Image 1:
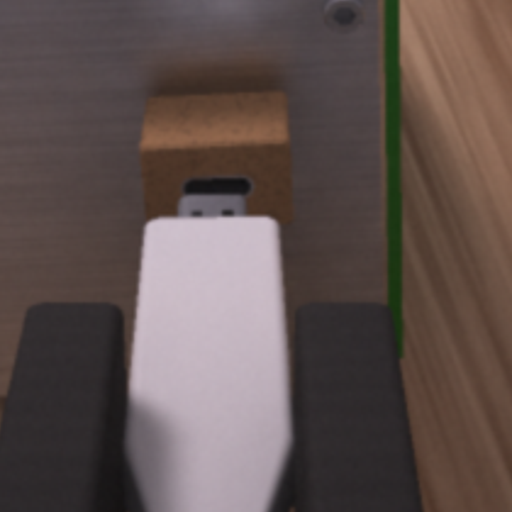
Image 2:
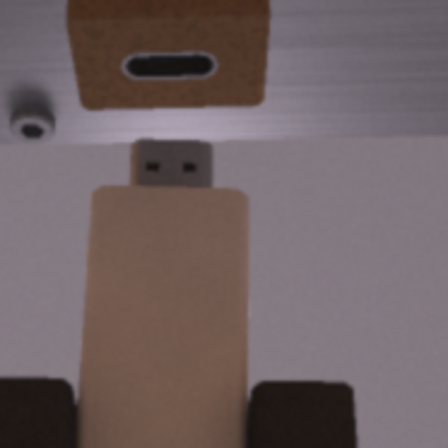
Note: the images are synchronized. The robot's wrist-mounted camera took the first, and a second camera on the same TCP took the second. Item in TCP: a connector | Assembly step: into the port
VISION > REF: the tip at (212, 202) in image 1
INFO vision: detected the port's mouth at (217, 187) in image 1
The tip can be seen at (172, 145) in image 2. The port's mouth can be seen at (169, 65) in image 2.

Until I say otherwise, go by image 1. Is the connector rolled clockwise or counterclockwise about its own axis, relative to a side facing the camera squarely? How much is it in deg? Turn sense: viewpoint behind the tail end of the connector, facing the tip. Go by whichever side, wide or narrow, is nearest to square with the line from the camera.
counterclockwise, 1°
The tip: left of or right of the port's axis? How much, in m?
left, 0.001 m
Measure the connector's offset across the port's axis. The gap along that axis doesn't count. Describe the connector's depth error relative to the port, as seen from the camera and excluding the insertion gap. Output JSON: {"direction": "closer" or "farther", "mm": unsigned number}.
{"direction": "closer", "mm": 4}
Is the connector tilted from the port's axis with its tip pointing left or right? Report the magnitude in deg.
left, 1°
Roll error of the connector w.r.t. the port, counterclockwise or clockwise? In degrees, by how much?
clockwise, 3°
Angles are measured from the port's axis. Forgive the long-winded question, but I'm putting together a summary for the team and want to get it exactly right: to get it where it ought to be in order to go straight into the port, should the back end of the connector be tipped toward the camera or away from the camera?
Away
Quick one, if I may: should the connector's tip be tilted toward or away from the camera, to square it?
Toward
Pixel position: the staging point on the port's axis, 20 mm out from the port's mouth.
(213, 326)
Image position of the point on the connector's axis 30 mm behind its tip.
(210, 434)
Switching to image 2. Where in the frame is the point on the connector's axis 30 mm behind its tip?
(161, 429)
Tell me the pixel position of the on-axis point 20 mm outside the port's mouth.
(166, 238)
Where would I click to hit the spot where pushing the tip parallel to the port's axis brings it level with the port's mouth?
(173, 92)
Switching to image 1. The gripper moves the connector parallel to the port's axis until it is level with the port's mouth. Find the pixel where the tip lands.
(214, 162)
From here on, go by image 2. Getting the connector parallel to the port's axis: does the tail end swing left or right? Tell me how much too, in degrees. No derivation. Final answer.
right, 1°
